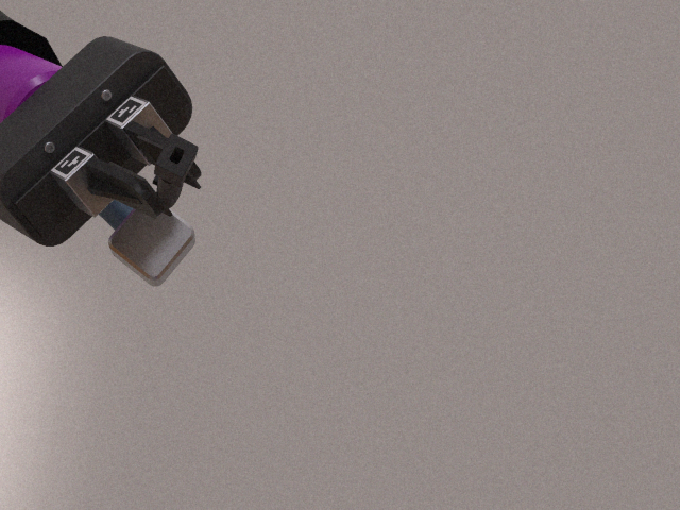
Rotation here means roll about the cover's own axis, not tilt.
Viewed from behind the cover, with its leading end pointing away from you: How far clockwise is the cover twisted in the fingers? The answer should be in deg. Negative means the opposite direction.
18
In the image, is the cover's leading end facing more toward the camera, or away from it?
toward
